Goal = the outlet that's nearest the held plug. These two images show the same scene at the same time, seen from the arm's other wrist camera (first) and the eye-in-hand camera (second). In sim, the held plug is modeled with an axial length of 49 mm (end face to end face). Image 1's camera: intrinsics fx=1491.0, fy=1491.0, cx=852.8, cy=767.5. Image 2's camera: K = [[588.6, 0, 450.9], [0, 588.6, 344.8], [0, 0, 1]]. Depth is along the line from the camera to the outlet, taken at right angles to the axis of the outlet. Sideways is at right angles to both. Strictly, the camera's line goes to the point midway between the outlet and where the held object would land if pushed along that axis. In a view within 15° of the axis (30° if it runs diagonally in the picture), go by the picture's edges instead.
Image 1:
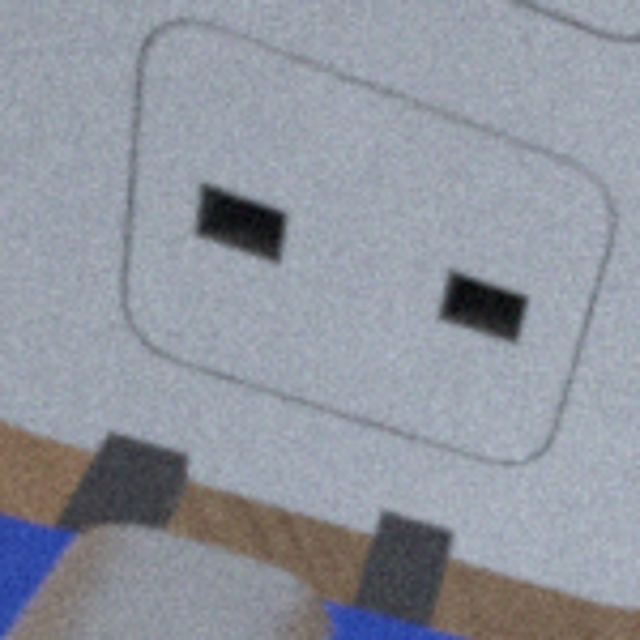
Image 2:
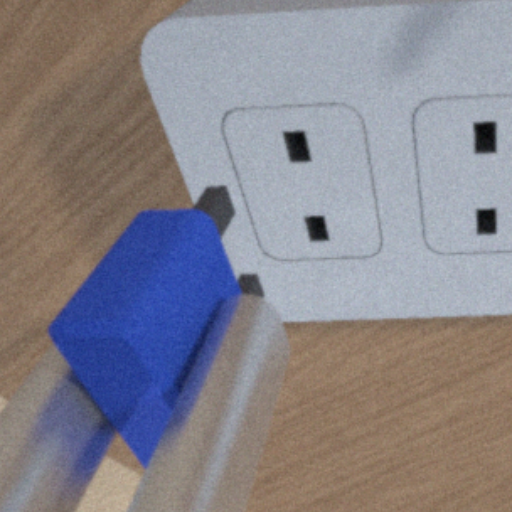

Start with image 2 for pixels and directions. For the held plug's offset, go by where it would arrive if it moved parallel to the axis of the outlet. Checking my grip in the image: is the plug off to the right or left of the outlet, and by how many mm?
Left, 8.9 mm

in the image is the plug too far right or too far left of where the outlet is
too far left

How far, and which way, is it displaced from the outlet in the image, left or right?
8.9 mm left

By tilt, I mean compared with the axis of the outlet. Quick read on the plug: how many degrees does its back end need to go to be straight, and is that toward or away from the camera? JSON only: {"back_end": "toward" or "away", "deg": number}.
{"back_end": "toward", "deg": 2}

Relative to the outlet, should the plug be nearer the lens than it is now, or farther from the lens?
Nearer

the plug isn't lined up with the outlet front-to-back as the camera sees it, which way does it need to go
forward, toward the camera
